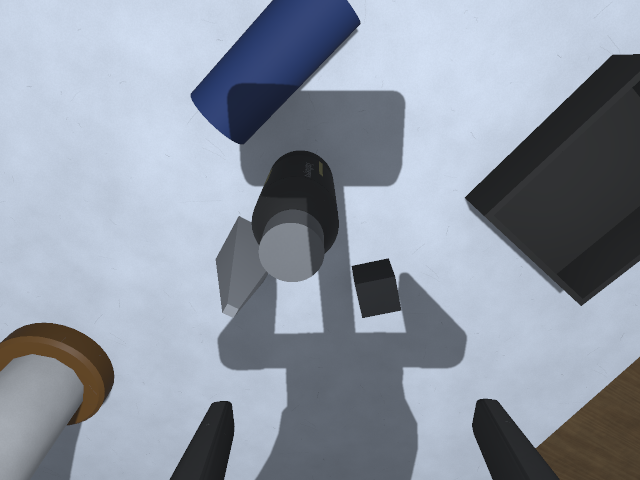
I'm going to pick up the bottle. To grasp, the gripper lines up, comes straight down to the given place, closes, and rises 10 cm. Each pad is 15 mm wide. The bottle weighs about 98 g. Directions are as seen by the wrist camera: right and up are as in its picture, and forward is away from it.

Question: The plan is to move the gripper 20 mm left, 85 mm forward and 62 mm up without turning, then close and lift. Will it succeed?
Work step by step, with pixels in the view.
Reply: Open fingertips: (230, 220) and (371, 219)
Their height above the table: 75 mm
Way in: clear.
The fingers overlap it by 35 mm from their tips.
Width at the pads: 42 mm
Once gripped, the pads press on it head-on.
Weight: about 98 g
Center of mass: (297, 206), 2 mm horizontally from the middle of where it's gripped
The pads can hold that.
Answer: Yes
